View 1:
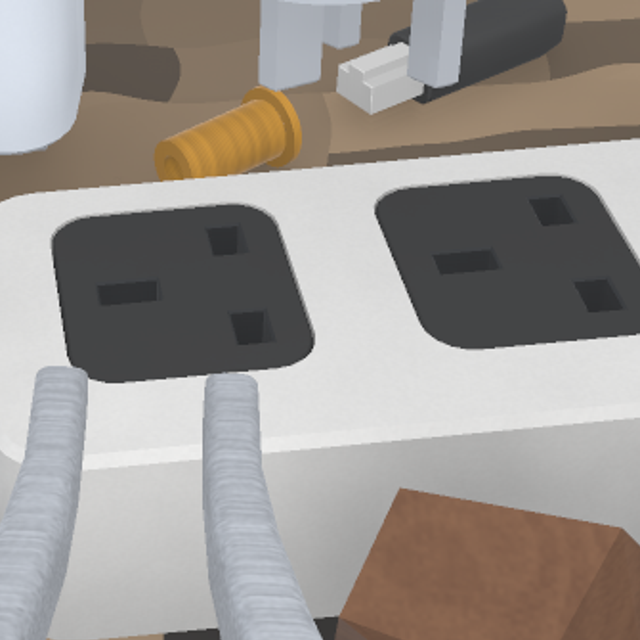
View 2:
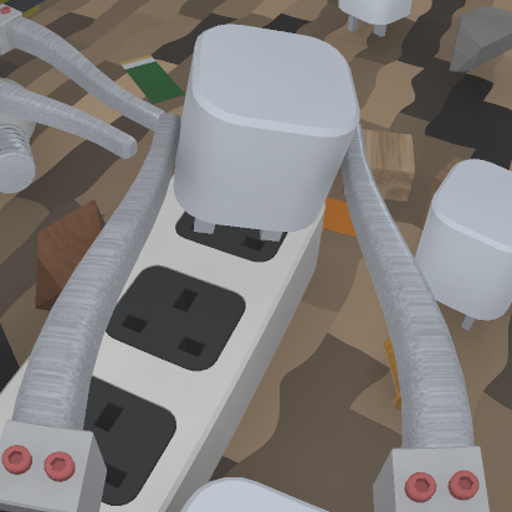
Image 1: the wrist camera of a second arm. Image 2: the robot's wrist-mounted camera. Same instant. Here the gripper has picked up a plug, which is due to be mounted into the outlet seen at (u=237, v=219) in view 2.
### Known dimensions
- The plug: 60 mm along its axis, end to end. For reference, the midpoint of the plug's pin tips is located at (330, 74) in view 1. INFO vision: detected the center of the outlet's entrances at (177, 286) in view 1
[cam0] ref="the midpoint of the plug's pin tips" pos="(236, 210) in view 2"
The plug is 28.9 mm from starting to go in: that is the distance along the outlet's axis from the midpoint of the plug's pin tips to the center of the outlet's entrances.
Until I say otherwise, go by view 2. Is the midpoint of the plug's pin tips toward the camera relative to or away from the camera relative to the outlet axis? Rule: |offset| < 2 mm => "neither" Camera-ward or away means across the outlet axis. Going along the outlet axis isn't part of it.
Toward
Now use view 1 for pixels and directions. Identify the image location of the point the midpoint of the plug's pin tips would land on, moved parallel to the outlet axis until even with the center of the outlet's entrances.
(316, 236)
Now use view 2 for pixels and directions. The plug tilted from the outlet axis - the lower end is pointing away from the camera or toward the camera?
Away
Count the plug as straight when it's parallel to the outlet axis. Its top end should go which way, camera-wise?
Away from the camera.
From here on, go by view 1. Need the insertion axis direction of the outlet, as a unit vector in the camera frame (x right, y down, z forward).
[0.05, 0.72, 0.69]
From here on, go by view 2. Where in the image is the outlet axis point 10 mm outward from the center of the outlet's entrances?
(237, 200)
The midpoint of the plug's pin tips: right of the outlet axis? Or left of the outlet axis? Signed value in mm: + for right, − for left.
0
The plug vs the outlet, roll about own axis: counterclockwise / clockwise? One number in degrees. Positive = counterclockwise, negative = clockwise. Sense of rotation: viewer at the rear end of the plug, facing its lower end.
25
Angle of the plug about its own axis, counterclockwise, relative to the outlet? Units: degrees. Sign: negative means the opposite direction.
25
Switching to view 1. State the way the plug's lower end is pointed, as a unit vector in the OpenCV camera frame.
[0.04, 0.84, 0.53]
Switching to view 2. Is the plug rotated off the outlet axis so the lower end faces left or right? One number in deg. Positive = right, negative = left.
-10
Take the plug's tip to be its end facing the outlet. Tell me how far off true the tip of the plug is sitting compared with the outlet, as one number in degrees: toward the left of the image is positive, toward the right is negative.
10°
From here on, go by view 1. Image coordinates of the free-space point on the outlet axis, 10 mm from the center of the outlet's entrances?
(178, 233)
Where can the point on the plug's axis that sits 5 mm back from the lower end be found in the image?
(332, 40)
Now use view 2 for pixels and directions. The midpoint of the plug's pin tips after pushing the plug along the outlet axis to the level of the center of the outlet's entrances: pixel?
(235, 267)
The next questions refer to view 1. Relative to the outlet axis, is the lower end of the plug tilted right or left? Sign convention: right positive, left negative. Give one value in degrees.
1
